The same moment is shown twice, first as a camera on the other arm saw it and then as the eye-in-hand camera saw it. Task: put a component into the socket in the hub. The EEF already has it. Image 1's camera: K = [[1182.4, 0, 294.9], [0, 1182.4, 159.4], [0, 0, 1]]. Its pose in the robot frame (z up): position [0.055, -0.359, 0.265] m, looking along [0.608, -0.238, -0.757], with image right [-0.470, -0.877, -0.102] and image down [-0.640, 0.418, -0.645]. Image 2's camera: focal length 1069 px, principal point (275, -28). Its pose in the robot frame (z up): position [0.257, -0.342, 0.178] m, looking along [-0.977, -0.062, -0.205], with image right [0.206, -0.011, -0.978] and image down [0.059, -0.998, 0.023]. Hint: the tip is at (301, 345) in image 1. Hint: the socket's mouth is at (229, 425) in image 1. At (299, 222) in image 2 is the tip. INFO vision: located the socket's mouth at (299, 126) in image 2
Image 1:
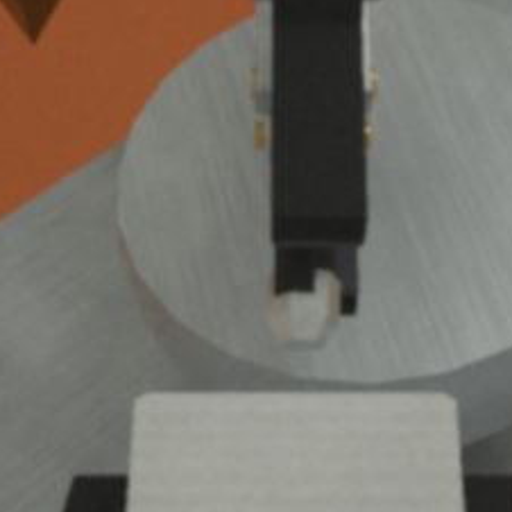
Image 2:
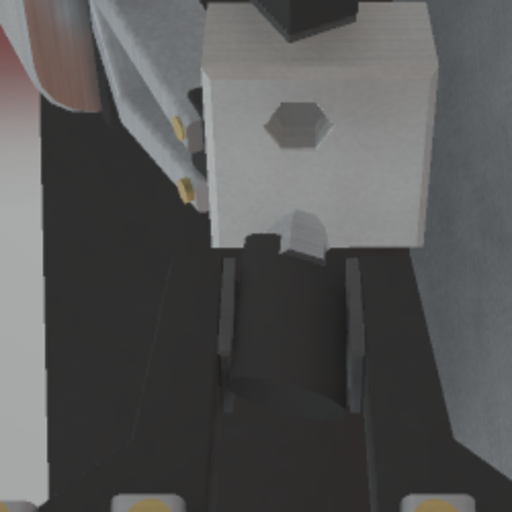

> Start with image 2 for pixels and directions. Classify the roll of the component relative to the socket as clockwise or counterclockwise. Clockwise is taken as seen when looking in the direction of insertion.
clockwise

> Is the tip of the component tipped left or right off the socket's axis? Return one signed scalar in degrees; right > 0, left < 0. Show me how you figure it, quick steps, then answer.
Tip at (299, 222)
20 mm back along its center line: (289, 356)
If it were straight, that would be at (301, 351)
The difference has a component of 12.8 px left
At about 8.79 px/mm, that's 12.8 / 8.79 = 1.5 mm
Its back end leans asin(1.5 / 20) = 4° that way, so its tip points right
=> 4

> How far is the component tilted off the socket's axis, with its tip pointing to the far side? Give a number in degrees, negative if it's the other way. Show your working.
If it were straight, the component would be seen about 46° from end-on
It's seen about 48° from end-on
Its back end leans 48 - 46 = 2° to the far side, so its tip points to the near side
=> -2

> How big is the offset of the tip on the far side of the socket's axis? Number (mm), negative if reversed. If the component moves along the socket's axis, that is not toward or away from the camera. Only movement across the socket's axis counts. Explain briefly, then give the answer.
Image 2: tip at (299, 222), socket at (299, 126)
Image 1: tip at (301, 345), socket at (229, 425)
Let g be the gap along the axis, d the offset away from image 2's camera, and s the offset to the right in image 2
s ≈ -0.1 mm
In image 2 it looks 12.3 mm out along the axis: 0.65 g + 0.76 d = 12.3
In image 1 it looks 9.2 mm out along the axis: 0.96 g + 0.01 d - 0.28 s = 9.2
Solving: g = 9.5 mm, d = 8.1 mm
=> 8.1
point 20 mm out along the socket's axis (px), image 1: (234, 262)
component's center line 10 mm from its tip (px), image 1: (305, 264)
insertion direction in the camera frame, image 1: [0.00, 0.87, -0.49]
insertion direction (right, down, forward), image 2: [0.01, -0.53, 0.85]
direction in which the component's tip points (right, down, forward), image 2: [0.08, -0.57, 0.82]
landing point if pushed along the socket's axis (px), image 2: (298, 172)
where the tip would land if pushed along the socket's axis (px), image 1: (302, 425)
